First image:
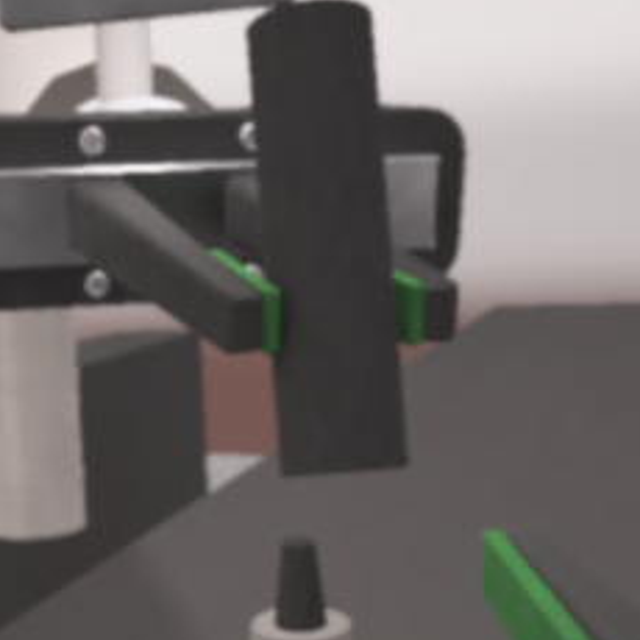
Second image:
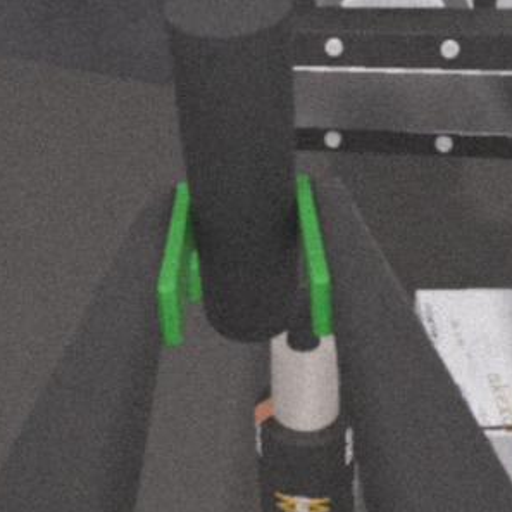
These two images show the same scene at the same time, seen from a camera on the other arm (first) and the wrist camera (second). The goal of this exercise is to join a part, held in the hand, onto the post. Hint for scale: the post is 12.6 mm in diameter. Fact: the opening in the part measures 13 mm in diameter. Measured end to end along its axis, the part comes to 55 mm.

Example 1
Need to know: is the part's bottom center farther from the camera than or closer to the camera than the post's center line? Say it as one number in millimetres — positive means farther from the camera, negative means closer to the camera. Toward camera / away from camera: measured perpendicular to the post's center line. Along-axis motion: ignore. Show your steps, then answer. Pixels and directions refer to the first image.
The first image: bottom at [344, 472], post at [298, 541]
The second image: bottom at [252, 305], post at [302, 294]
Let g be the gap along the axis, d the offset away from the first image's camera, and s the offset to the right in the first image
s ≈ 5.6 mm
In the first image it looks 8.3 mm out along the axis: 0.96 g + 0.28 d - 0.01 s = 8.3
In the second image it looks -1.5 mm out along the axis: 0.82 g - 0.56 d + 0.13 s = -1.5
Solving: g = 5.3 mm, d = 11.7 mm
Final answer: 11.7
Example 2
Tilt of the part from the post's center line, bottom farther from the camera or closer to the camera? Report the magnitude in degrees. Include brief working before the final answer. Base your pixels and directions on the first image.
If it were straight, the part would be seen about 77° from end-on
It's seen about 90° from end-on
Its upper end leans 90 - 77 = 13° farther from the camera, so its bottom points closer to the camera
Final answer: closer, 13°
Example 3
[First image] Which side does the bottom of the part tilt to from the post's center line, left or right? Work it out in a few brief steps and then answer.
Bottom at [344, 472]
50 mm back along its center line: [311, 65]
If it were straight, that would be at [335, 38]
The difference has a component of 23.7 px left
At about 8.64 px/mm, that's 23.7 / 8.64 = 2.7 mm
Its upper end leans asin(2.7 / 50) = 3° that way, so its bottom points right
Final answer: right
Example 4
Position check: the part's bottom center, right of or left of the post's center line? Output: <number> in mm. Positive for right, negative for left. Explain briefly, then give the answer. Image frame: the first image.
Bottom at [344, 472], post at [298, 541]
Gap along the axis ≈ 5.2 mm
Pushed straight on, it lands at [345, 513]
Its miss has a component of 47.2 px right
Scale that way ≈ 8.49 px/mm
Offset = 47.2 / 8.49 = 5.6 mm
Final answer: 5.6
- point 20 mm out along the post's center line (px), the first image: [293, 367]
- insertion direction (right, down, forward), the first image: [0.06, 0.97, 0.24]
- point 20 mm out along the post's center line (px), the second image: [299, 193]
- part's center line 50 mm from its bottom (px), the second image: [230, 39]
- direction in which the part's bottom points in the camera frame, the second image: [0.07, 0.79, 0.61]
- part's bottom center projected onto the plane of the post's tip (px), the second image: [253, 331]
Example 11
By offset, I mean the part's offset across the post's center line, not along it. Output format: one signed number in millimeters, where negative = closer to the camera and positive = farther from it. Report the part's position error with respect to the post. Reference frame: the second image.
-9.8
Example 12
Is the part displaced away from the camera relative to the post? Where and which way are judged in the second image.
No
